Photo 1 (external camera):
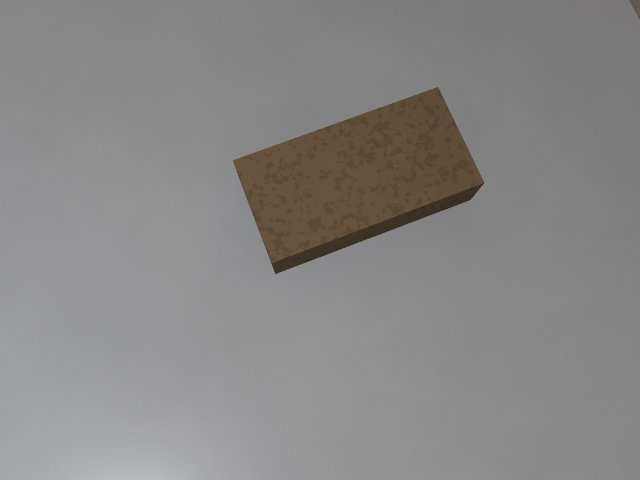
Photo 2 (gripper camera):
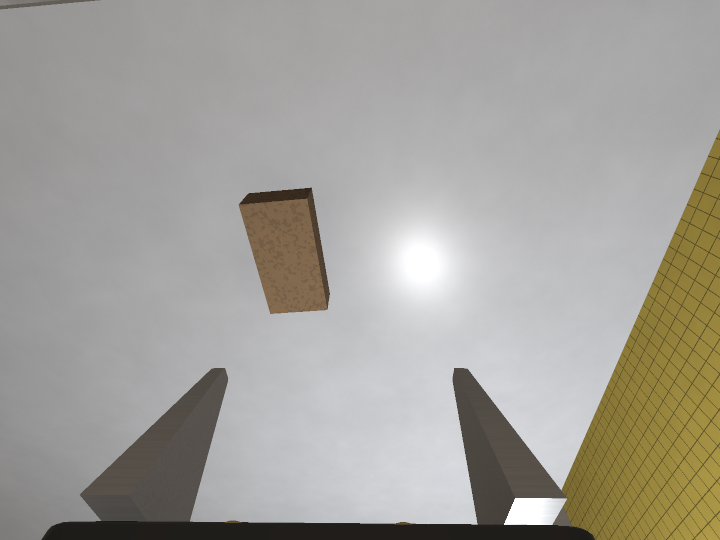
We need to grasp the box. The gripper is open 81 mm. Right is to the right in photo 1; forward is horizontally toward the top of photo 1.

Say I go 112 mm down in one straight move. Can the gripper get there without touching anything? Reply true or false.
true
